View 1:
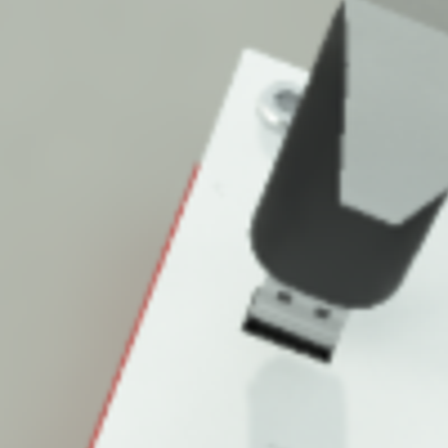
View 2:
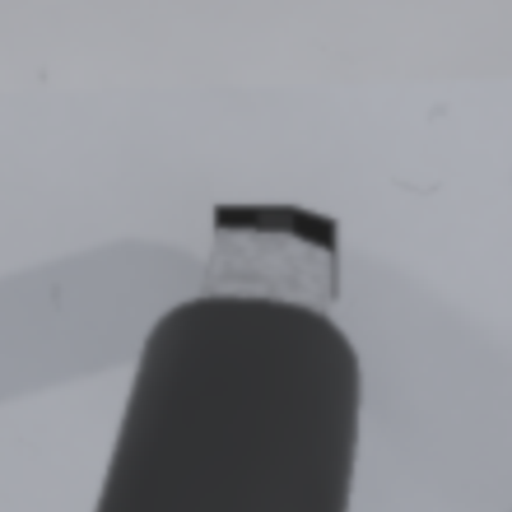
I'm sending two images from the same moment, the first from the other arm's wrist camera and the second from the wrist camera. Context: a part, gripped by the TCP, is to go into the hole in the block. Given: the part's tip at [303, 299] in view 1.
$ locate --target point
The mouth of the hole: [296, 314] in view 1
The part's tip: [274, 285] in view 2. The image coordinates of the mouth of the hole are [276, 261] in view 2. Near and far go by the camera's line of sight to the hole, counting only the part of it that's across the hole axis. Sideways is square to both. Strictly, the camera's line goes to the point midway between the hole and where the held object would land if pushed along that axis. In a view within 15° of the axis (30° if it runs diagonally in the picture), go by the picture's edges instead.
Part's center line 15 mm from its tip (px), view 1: [339, 221]
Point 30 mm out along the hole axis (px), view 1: [387, 112]
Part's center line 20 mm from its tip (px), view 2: [233, 475]
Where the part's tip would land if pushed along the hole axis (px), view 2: [273, 262]
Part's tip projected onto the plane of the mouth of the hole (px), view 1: [296, 316]

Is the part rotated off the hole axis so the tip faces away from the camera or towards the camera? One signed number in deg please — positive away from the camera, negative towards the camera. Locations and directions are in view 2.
1

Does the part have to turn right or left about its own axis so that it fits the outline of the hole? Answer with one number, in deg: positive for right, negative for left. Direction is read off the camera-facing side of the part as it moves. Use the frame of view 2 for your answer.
-2

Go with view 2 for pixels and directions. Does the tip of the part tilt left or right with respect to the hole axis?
Right
